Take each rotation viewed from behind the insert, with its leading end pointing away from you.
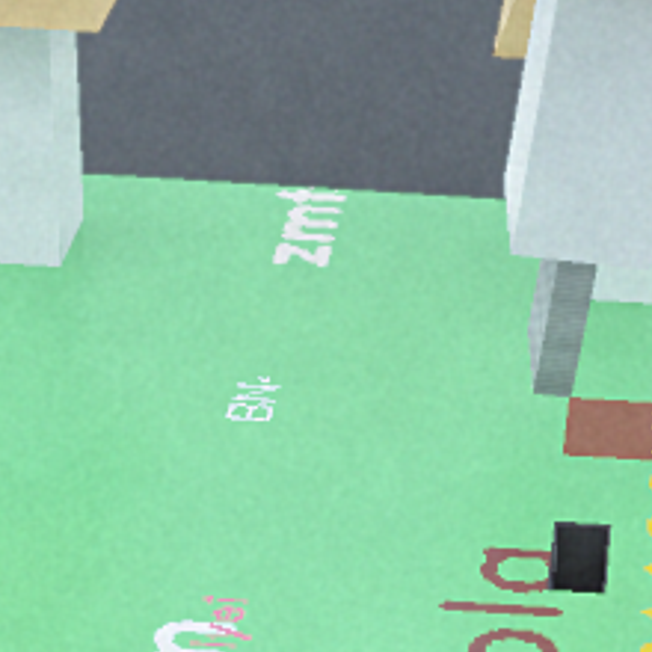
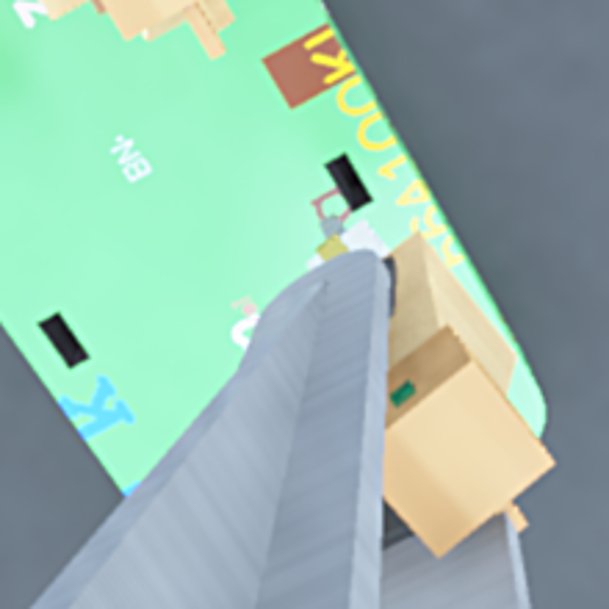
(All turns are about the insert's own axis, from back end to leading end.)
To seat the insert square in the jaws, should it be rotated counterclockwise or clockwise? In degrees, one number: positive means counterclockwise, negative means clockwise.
-8

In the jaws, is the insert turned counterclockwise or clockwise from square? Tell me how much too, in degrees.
8 degrees counterclockwise

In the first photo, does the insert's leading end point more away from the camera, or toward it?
away
